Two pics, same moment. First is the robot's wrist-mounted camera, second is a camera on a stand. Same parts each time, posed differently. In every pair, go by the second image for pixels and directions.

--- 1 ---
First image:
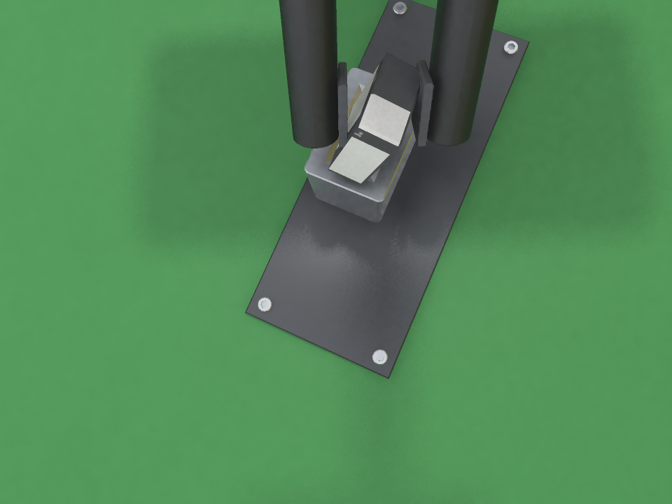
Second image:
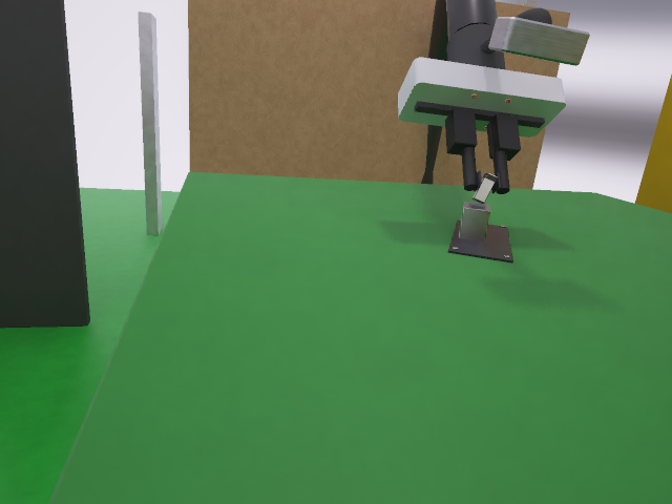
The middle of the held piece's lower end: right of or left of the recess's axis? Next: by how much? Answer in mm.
0.0 mm
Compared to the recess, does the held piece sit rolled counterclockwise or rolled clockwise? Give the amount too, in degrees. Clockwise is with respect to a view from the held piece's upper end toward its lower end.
counterclockwise, 4°
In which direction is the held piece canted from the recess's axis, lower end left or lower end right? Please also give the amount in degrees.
left, 16°
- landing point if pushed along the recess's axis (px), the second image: (476, 207)
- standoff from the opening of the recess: 5.3 mm

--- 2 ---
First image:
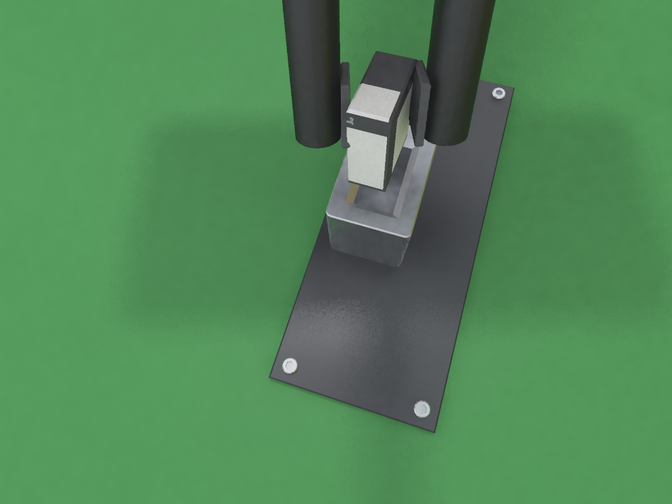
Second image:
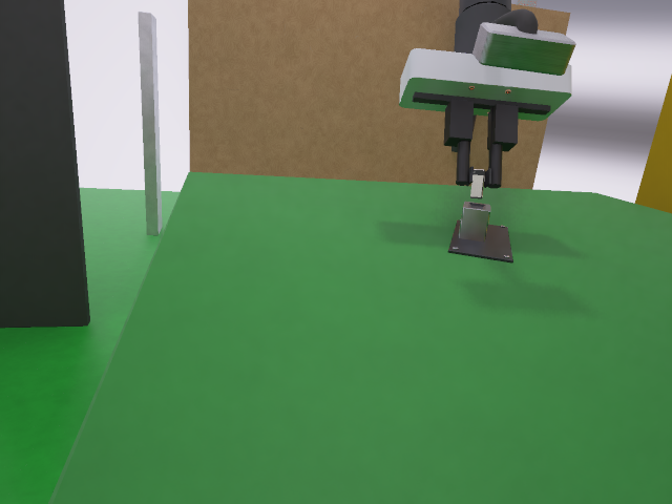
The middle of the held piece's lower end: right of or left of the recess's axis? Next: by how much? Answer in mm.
left, 1.9 mm
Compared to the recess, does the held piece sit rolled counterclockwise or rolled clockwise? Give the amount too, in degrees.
clockwise, 3°
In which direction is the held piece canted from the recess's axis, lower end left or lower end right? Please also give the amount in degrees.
right, 4°
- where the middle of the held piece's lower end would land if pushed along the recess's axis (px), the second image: (475, 205)
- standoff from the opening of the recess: 6.9 mm

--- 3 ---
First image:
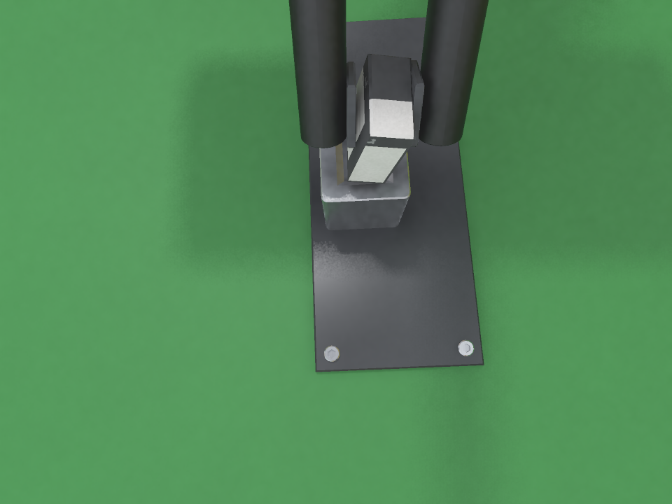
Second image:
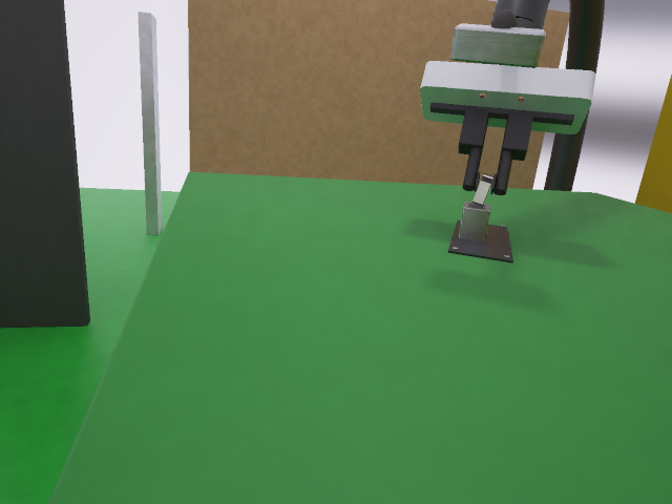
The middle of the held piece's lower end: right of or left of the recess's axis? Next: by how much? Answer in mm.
right, 0.2 mm
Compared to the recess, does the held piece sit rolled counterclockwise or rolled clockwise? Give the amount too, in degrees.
clockwise, 2°
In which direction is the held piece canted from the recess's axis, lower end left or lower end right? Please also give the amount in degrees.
left, 11°
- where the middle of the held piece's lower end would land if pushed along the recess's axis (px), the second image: (477, 206)
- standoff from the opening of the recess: 3.7 mm
